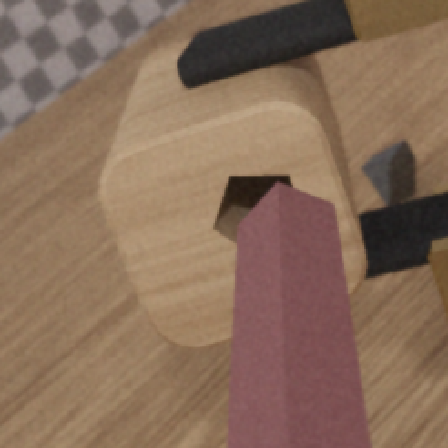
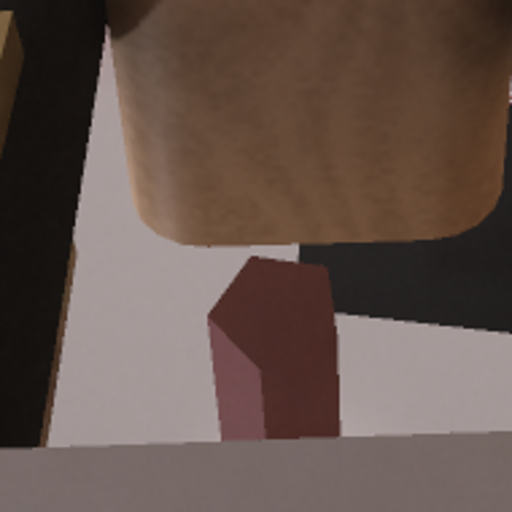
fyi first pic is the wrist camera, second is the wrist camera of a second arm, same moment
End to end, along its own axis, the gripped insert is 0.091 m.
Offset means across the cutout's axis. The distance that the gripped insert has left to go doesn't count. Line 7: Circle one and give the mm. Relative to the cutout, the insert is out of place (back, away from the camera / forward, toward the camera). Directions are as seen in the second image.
Forward, toward the camera, 5.7 mm

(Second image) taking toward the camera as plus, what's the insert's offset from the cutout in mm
+5.7 mm

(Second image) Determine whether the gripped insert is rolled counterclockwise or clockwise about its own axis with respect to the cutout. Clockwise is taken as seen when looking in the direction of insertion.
clockwise

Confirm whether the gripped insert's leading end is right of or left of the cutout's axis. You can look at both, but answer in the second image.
left
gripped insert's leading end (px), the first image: (289, 229)
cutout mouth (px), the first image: (259, 213)
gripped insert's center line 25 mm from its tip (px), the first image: (293, 305)
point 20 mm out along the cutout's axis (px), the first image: (259, 263)
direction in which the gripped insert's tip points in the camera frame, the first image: [-0.02, -0.30, 0.95]
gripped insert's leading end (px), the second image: (276, 307)
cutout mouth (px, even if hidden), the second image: (300, 142)
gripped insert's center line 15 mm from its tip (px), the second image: (282, 391)
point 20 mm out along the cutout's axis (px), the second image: (305, 269)
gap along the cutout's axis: 19.0 mm
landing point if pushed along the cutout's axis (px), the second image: (269, 184)
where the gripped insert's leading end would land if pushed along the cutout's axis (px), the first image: (287, 184)

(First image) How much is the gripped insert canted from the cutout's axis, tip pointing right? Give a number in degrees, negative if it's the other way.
0
